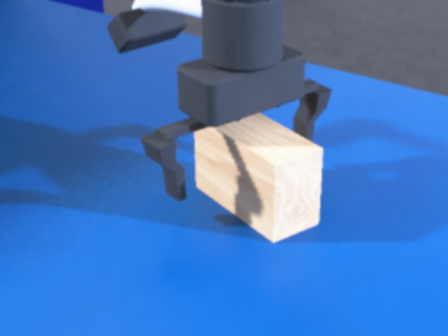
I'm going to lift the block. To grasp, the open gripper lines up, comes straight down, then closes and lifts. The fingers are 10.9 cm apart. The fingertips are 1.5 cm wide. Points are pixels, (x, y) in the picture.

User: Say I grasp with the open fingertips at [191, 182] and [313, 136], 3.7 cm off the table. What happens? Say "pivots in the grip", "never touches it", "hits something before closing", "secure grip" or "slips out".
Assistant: secure grip
